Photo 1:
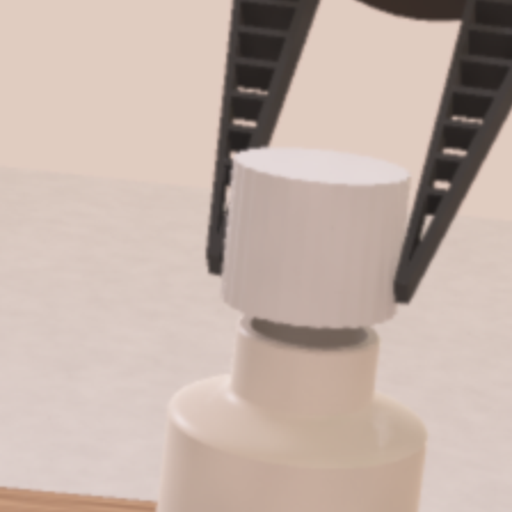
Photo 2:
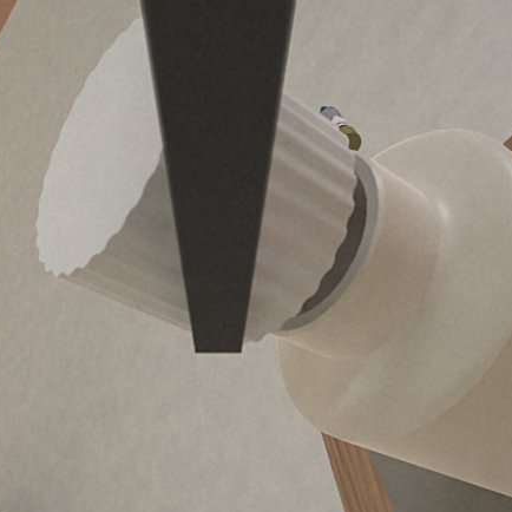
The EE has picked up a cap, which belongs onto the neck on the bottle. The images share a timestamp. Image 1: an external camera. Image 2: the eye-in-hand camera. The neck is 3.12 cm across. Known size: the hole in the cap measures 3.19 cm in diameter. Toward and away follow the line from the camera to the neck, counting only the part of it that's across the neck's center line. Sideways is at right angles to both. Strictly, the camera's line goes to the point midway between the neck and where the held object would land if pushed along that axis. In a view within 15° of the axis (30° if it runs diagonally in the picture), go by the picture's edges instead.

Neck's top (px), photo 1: [309, 328]
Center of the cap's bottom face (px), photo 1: [308, 303]
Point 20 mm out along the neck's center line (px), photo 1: [319, 237]
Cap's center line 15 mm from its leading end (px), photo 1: [315, 233]
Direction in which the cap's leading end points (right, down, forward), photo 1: [-0.11, 0.99, 0.09]
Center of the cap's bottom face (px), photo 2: [265, 233]
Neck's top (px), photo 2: [305, 241]
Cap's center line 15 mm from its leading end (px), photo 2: [189, 191]
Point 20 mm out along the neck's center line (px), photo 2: [206, 188]
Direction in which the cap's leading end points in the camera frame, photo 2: [0.77, 0.26, 0.58]
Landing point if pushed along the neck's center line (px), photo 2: [294, 248]
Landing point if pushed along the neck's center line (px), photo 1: [305, 331]
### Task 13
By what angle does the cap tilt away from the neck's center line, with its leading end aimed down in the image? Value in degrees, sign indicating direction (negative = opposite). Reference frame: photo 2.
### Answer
1
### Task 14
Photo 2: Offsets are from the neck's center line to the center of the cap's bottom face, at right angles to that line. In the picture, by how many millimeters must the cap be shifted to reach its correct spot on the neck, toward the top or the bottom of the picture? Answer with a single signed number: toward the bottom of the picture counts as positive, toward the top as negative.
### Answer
-1.7 mm
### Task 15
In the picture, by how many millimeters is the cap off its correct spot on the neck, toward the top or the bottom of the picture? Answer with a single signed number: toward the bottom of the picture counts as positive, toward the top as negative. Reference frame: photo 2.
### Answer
+1.7 mm
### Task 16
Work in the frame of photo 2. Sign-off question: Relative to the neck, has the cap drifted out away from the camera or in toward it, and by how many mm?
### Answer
Out away from the camera, 1.9 mm
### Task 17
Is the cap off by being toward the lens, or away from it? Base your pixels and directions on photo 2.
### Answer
Away from the lens, 1.9 mm.
